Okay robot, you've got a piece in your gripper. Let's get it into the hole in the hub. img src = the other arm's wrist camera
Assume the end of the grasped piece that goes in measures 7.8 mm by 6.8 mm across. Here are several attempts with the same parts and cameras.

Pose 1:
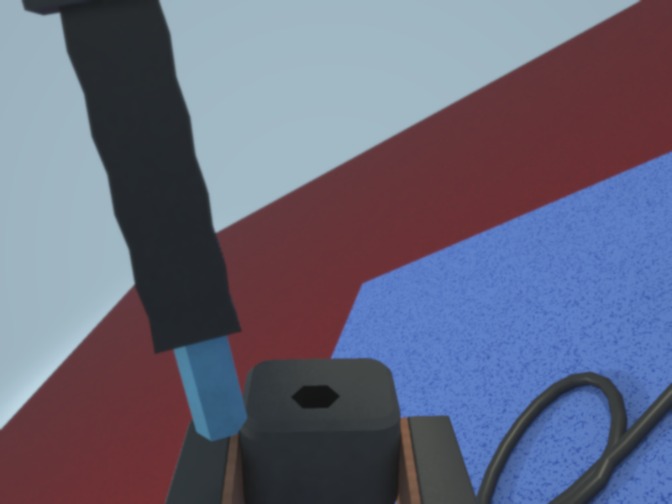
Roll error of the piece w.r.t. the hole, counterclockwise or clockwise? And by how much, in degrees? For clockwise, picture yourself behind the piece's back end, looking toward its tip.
Counterclockwise, 12°
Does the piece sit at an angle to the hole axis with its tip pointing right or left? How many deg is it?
Right, 9°
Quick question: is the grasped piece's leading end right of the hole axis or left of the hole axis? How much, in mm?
Left, 15.2 mm
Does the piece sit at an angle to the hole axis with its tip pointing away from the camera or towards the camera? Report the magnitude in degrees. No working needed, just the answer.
Towards, 1°
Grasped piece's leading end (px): x=222, y=426
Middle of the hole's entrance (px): x=315, y=396
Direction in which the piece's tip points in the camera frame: [0.17, 0.93, 0.32]
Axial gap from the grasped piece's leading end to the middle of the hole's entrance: 3.3 mm

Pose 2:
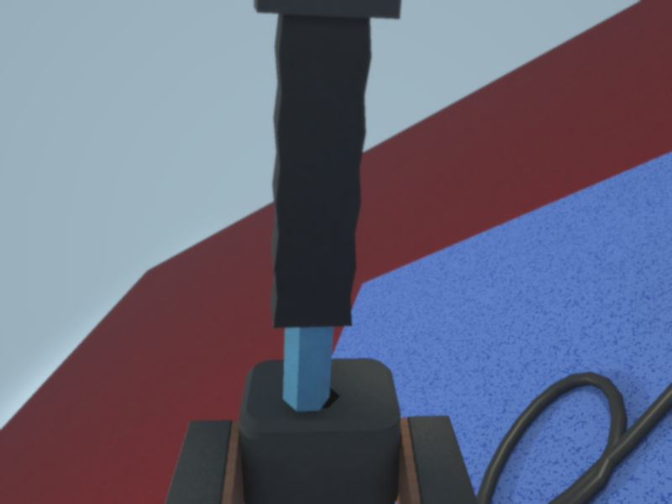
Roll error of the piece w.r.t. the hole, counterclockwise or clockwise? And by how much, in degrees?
Counterclockwise, 7°
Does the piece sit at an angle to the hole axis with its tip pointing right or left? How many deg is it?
Left, 3°
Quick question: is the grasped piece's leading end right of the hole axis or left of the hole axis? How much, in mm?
Left, 1.6 mm
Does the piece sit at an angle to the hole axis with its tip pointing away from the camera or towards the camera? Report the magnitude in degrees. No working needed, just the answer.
Away, 4°
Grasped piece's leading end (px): x=306, y=399
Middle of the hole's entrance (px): x=315, y=396
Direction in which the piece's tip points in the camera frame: [-0.05, 0.92, 0.39]
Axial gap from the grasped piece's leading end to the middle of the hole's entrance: 1.2 mm

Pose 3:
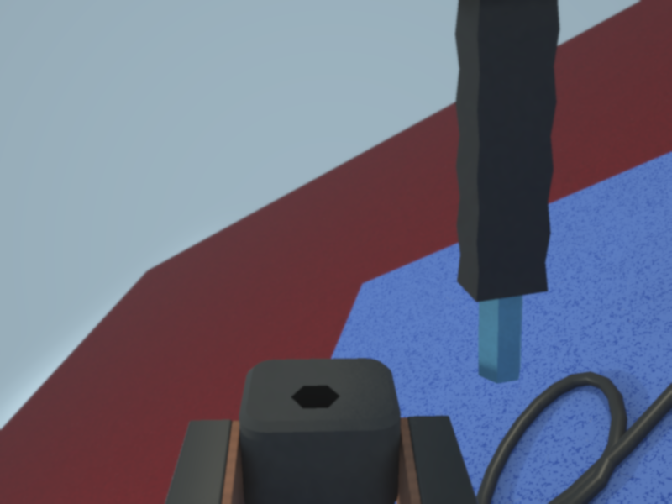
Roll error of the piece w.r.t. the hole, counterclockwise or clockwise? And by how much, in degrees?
Counterclockwise, 9°
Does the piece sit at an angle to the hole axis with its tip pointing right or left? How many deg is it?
Right, 4°
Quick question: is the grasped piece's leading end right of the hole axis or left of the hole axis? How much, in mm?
Right, 31.6 mm
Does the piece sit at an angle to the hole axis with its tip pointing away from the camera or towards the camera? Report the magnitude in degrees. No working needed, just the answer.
Away, 2°
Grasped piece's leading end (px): x=499, y=372
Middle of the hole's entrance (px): x=315, y=396
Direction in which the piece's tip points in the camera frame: [0.07, 0.93, 0.35]
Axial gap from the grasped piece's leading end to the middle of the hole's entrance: 3.4 mm

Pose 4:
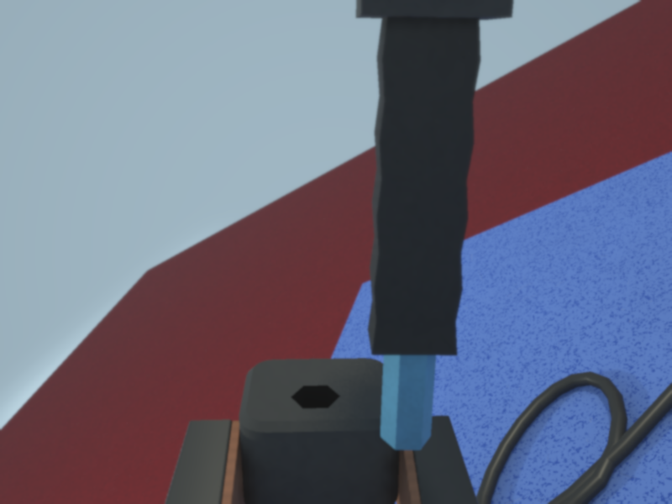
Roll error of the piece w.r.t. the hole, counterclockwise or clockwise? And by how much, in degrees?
Clockwise, 1°
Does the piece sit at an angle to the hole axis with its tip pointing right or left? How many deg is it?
Left, 1°
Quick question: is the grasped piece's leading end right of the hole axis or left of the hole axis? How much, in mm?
Right, 14.8 mm
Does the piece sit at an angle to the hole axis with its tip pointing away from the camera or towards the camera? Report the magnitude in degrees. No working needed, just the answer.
Towards, 2°
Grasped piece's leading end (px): x=405, y=437
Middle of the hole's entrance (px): x=315, y=396
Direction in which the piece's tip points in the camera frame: [-0.01, 0.95, 0.31]
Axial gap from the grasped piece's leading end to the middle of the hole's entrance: 0.3 mm

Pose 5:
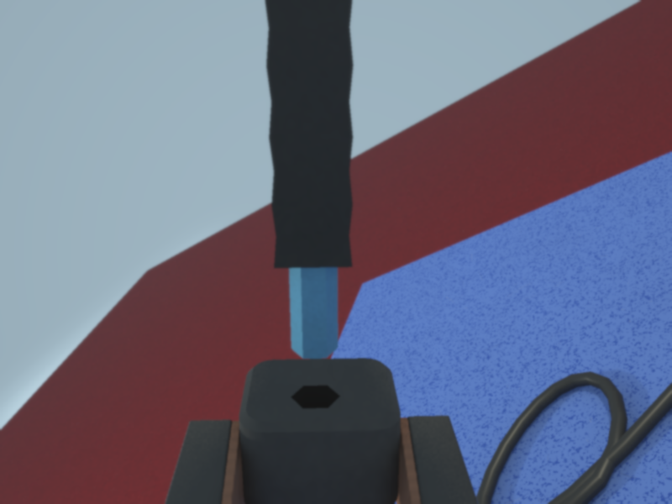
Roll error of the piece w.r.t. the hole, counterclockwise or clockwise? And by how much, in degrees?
0°
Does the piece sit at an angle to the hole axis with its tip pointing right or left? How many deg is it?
0°
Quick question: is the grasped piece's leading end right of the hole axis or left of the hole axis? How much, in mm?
0.0 mm
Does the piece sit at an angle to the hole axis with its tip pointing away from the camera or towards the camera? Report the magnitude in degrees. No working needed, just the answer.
0°
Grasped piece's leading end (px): x=314, y=349
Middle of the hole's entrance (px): x=315, y=396
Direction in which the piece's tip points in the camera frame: [0.01, 0.94, 0.33]
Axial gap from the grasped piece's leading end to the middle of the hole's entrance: 9.1 mm

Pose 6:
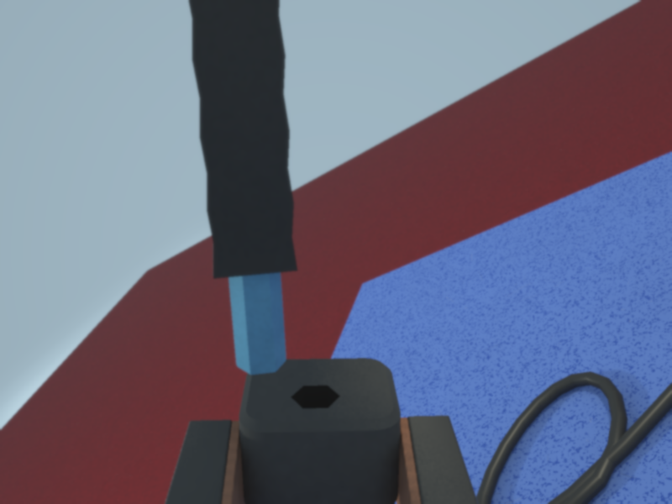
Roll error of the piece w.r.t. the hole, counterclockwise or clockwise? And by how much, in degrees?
Counterclockwise, 9°
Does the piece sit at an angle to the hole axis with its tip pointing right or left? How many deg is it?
Right, 2°
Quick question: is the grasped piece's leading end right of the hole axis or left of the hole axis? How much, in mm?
Left, 8.7 mm
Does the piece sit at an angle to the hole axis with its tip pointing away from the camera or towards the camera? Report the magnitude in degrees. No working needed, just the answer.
Towards, 2°
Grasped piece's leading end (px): x=261, y=364
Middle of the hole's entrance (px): x=315, y=396
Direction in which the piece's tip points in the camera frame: [0.04, 0.95, 0.30]
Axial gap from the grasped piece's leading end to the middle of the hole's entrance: 10.5 mm

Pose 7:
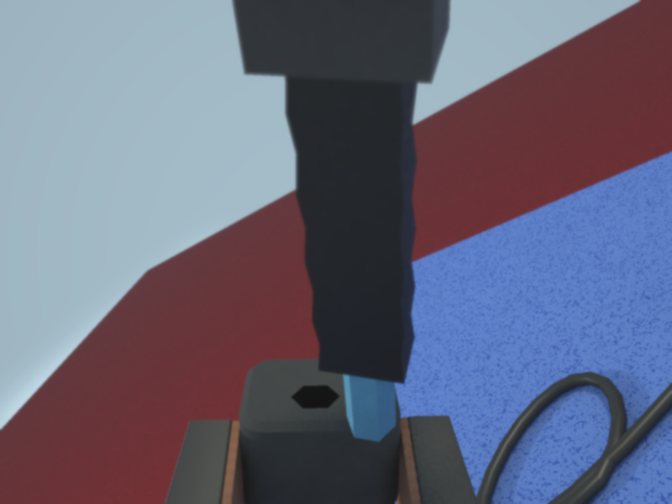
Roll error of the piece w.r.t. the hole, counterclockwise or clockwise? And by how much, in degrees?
Clockwise, 17°
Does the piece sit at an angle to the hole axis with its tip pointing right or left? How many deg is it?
Right, 3°
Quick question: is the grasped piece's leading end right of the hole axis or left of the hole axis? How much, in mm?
Right, 9.2 mm
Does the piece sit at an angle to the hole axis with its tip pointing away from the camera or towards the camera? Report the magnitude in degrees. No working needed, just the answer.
Away, 21°
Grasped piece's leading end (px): x=371, y=422
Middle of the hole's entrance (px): x=315, y=396
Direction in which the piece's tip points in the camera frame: [0.07, 0.76, 0.64]
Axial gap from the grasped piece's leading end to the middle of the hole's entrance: 1.4 mm

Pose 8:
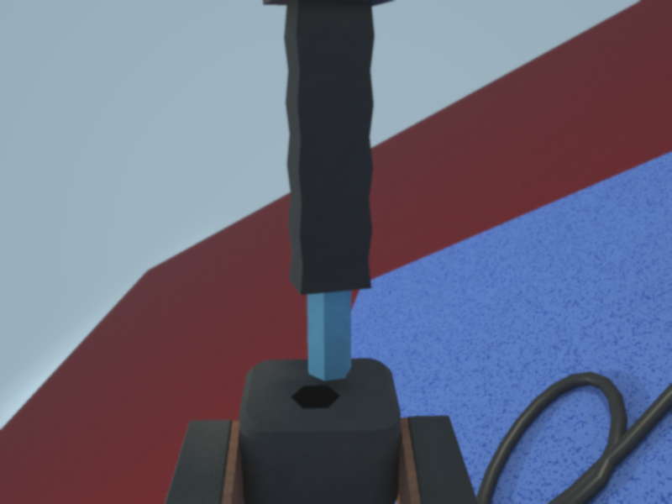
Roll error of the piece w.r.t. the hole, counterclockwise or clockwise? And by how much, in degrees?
Counterclockwise, 14°
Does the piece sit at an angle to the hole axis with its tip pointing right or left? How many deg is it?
0°
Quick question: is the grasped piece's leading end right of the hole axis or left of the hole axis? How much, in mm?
Right, 2.6 mm
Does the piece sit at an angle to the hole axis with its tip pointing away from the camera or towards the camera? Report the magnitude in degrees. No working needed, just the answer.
Towards, 4°
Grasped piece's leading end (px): x=329, y=371
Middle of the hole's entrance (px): x=315, y=396
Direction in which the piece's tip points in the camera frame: [0.00, 0.96, 0.27]
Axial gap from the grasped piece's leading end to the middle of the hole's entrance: 2.6 mm
